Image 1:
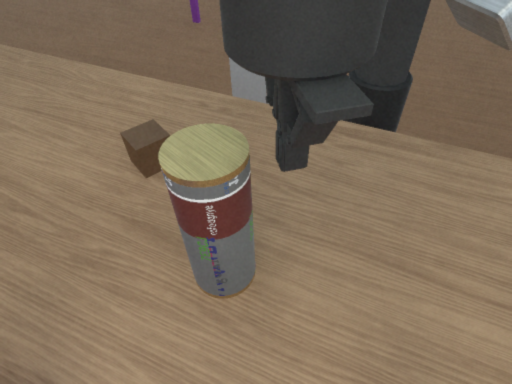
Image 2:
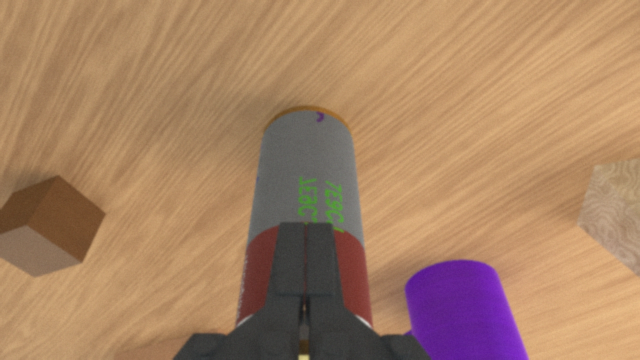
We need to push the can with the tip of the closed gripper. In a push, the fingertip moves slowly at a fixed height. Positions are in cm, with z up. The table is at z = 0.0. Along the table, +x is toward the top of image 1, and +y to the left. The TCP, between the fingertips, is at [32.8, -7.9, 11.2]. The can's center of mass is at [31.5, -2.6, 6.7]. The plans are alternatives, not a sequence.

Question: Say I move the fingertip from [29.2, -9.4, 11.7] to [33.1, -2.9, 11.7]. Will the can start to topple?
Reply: Yes

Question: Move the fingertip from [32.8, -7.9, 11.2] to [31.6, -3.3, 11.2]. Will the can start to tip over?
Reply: Yes.
